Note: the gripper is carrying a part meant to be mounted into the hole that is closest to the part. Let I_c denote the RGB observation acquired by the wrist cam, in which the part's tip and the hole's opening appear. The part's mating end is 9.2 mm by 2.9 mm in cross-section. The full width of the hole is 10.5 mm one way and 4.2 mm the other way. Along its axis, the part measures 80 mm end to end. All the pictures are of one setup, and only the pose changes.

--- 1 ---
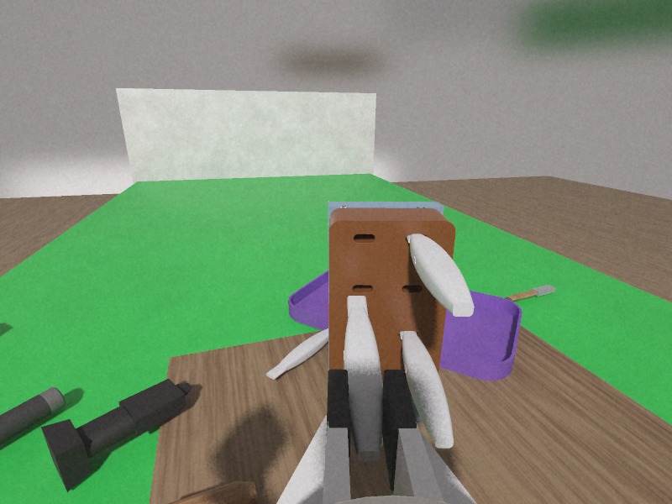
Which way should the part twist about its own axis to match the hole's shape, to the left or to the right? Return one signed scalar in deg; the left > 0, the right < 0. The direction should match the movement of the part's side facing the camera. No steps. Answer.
0

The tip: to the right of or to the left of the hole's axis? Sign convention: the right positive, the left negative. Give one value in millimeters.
-4

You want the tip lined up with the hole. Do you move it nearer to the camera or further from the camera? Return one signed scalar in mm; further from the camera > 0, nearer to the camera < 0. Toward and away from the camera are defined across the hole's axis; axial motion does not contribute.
1

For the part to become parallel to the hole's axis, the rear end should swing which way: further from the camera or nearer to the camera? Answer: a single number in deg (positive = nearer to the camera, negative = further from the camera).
7
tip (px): [356, 297]
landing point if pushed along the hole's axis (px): [355, 288]
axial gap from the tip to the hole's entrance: 10 mm

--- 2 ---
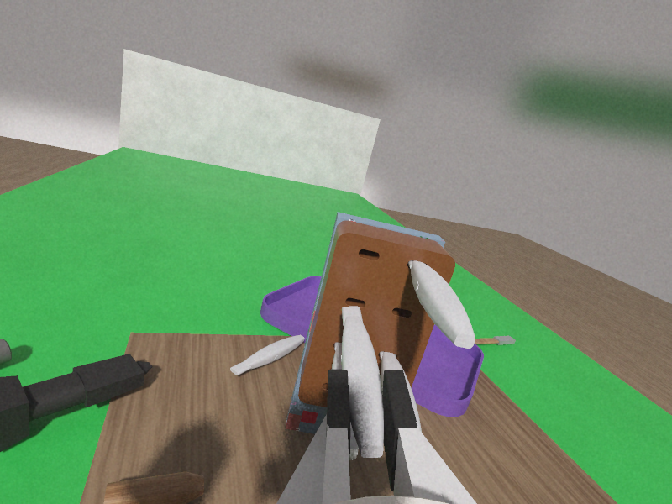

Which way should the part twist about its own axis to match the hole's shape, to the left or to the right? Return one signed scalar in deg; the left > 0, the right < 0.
-13

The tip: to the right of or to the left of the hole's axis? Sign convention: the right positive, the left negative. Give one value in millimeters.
-3

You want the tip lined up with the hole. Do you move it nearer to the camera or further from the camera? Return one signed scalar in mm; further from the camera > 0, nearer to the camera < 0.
2

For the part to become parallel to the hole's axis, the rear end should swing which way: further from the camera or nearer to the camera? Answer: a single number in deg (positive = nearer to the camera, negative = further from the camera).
4
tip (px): [350, 308]
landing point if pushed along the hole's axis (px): [349, 299]
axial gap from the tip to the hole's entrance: 11 mm

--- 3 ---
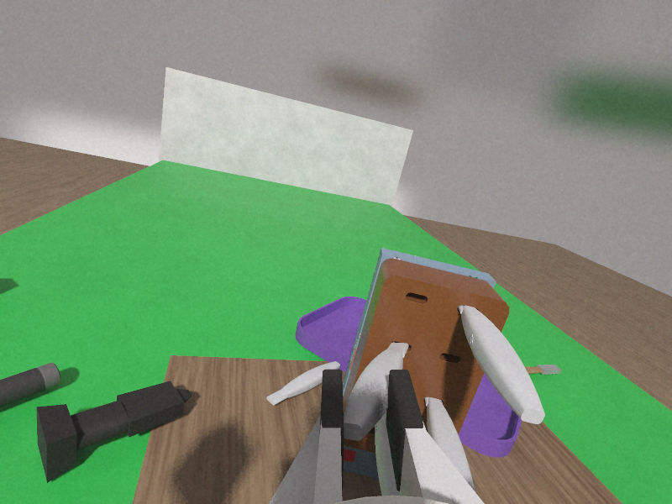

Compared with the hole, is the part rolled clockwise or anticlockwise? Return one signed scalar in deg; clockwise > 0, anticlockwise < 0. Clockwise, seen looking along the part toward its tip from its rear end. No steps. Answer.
-19

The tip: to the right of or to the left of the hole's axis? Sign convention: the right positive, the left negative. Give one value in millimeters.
-1

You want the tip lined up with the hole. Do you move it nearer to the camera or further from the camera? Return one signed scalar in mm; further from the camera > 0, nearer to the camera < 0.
2

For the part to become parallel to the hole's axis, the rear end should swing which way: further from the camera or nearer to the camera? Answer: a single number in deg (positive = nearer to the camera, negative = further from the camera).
-16
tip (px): [399, 345]
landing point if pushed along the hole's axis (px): [399, 343]
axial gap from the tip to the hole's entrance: 2 mm

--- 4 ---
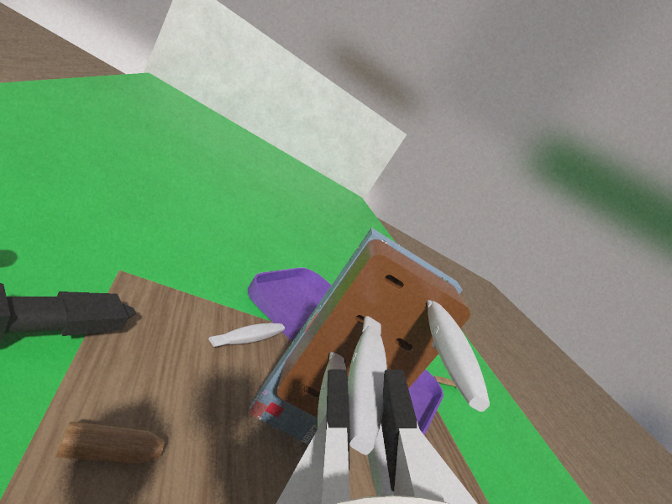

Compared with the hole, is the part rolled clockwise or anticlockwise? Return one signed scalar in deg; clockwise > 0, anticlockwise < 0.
-2

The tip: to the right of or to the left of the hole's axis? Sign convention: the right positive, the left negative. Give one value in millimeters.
4

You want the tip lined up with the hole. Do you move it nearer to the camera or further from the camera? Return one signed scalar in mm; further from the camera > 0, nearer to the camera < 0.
5

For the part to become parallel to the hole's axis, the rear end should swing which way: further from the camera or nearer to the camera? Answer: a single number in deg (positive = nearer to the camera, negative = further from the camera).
-4
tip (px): [372, 321]
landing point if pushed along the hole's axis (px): [371, 312]
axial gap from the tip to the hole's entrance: 10 mm

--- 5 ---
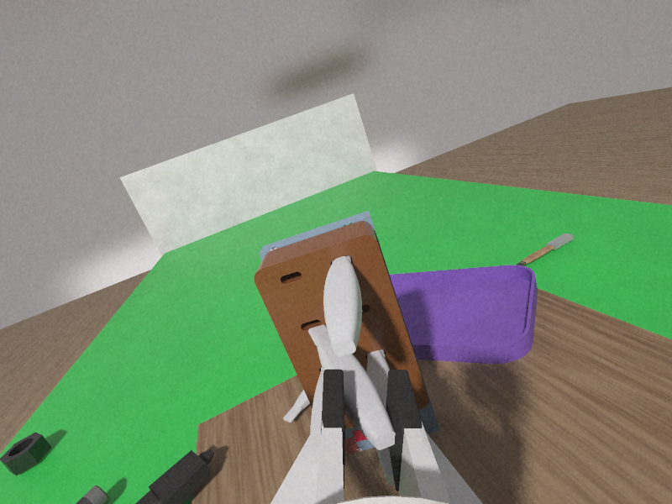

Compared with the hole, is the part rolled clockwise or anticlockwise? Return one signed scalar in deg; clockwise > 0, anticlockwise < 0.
11

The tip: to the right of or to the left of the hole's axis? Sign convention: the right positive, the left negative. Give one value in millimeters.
3

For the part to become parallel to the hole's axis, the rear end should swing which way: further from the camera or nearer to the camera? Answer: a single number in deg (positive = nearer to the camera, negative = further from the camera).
-9
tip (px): [317, 329]
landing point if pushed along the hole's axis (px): [317, 326]
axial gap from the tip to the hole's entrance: 3 mm

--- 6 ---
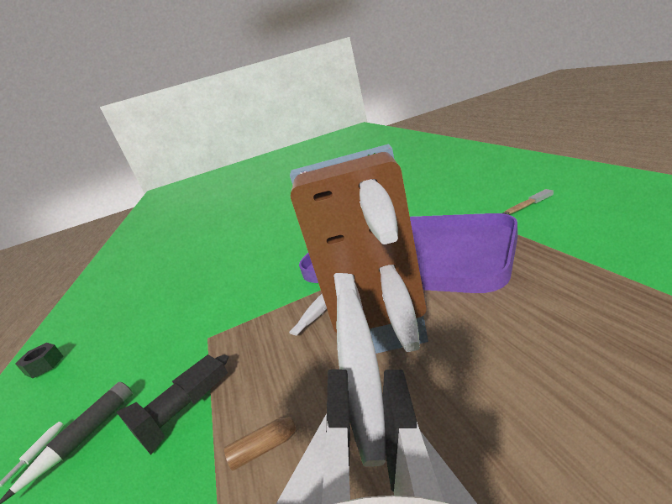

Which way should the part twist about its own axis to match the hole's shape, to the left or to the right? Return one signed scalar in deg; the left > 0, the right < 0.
26

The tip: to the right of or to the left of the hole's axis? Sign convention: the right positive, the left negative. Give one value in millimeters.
3

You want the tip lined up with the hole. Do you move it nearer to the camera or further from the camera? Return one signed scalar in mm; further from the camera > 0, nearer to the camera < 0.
3

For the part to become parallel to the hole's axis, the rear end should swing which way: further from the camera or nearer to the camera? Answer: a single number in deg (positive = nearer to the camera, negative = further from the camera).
15
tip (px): [343, 275]
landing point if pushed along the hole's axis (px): [339, 235]
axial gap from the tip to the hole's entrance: 46 mm

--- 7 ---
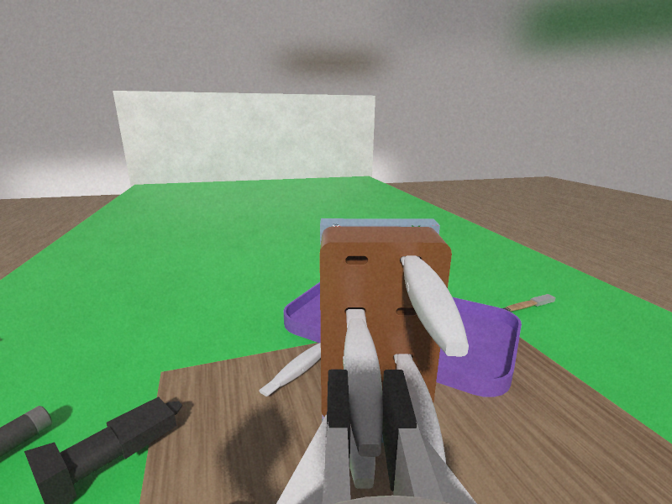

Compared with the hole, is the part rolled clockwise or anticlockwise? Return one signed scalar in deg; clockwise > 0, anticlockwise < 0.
0

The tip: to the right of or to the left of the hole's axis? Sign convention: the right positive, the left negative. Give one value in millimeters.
0

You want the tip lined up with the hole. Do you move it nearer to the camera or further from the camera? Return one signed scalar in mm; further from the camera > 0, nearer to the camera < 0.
0

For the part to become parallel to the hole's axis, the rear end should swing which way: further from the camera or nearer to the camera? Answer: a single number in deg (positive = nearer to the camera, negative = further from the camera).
0
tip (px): [355, 311]
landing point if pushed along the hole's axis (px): [355, 311]
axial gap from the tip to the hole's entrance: 0 mm

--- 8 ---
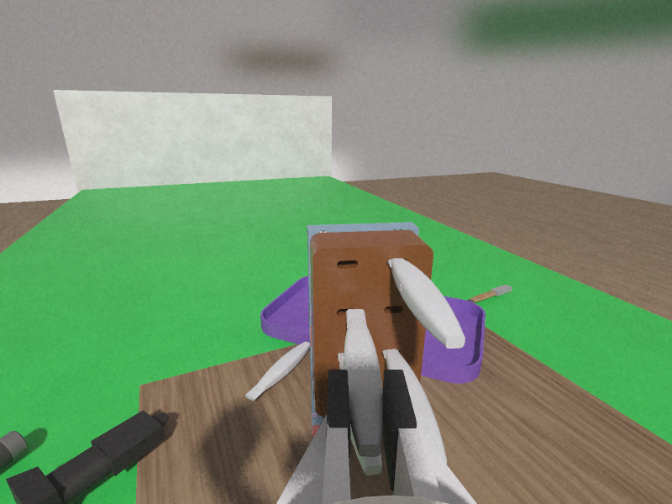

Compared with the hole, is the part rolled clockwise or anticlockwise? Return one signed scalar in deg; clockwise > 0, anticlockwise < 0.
0

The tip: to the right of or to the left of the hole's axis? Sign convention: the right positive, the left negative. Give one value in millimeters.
4

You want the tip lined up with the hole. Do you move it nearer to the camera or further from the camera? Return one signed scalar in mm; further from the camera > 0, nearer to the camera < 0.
5

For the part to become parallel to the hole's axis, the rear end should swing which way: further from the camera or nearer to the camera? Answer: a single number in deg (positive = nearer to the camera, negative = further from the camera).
-2
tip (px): [355, 311]
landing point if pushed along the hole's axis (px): [352, 302]
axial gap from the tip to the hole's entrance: 10 mm
